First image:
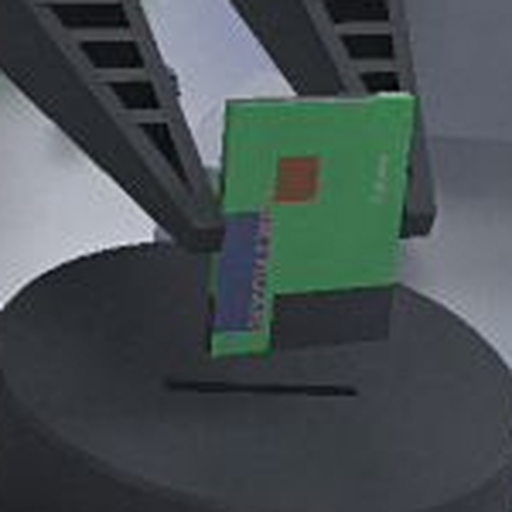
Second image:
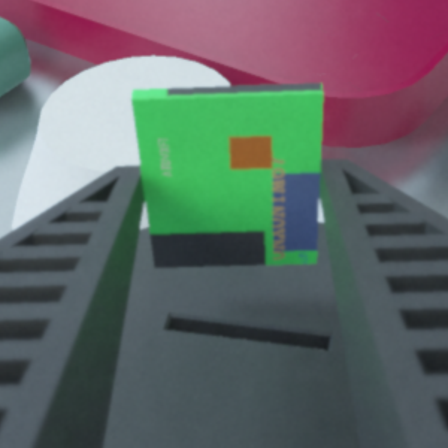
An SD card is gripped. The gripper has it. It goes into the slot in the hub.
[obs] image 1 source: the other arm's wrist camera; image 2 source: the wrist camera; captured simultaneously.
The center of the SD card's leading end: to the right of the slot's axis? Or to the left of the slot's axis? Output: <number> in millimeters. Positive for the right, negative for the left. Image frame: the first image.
3.8
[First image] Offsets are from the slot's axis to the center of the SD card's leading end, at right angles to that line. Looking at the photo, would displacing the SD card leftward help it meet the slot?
Yes
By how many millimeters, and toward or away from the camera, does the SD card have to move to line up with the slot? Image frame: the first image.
4.5 mm away from the camera.
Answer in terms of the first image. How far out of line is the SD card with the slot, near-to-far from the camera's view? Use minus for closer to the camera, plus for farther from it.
-4.5 mm
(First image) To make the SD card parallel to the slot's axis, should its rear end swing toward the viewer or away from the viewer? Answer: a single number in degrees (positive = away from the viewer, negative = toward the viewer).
-2
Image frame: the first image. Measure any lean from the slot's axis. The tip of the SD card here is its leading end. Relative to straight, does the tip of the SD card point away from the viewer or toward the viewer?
toward
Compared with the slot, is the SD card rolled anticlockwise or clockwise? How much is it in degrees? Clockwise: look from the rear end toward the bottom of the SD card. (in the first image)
anticlockwise, 12 degrees
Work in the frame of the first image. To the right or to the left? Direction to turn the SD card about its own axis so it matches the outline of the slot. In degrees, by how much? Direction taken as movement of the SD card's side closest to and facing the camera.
left, 12 degrees
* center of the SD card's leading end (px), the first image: (297, 344)
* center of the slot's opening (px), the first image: (260, 386)
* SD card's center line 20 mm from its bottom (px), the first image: (312, 192)
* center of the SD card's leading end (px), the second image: (235, 261)
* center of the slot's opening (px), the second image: (247, 331)
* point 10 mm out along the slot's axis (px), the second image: (244, 284)
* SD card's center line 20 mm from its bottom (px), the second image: (230, 161)
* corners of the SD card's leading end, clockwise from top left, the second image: (155, 258), (315, 254), (316, 264), (154, 269)
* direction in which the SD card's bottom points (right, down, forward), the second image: [0.04, 0.74, 0.67]
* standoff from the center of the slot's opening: 9.0 mm
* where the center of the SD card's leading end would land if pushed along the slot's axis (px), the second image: (238, 302)
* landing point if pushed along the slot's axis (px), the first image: (288, 409)
